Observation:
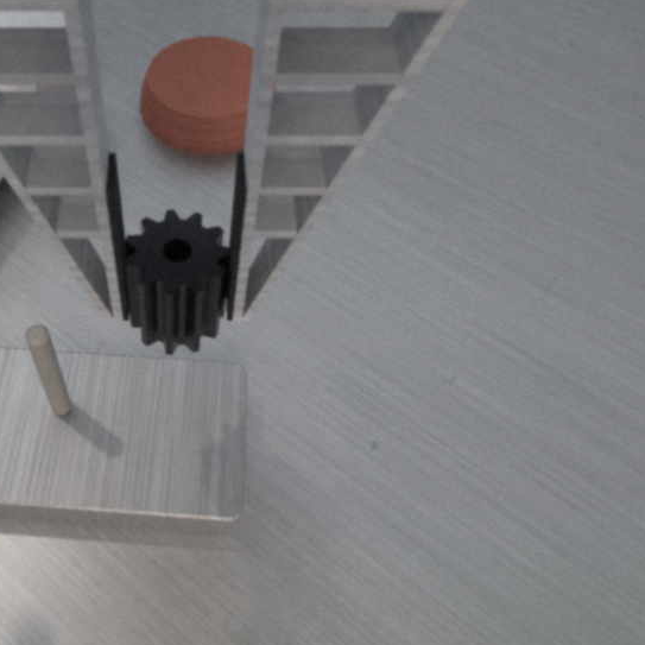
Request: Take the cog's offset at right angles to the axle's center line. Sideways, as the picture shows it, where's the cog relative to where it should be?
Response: Too far right
